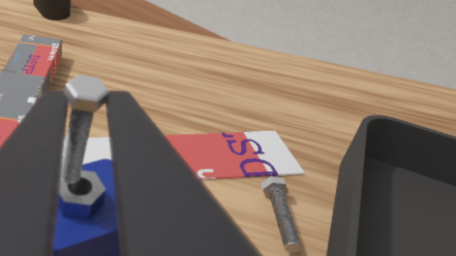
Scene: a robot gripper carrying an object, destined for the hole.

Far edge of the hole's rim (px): (80, 177)
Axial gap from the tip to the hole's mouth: 5.5 mm
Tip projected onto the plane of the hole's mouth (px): (68, 189)
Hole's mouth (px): (80, 186)
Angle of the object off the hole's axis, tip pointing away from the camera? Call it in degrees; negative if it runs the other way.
2
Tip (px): (69, 176)
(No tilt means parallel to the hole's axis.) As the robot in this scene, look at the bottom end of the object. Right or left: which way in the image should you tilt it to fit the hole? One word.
right
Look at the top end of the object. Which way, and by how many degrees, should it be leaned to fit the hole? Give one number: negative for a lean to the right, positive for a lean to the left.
+6°
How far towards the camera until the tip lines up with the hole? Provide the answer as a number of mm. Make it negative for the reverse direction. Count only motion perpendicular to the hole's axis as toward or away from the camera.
-1.6
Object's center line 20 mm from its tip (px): (80, 123)
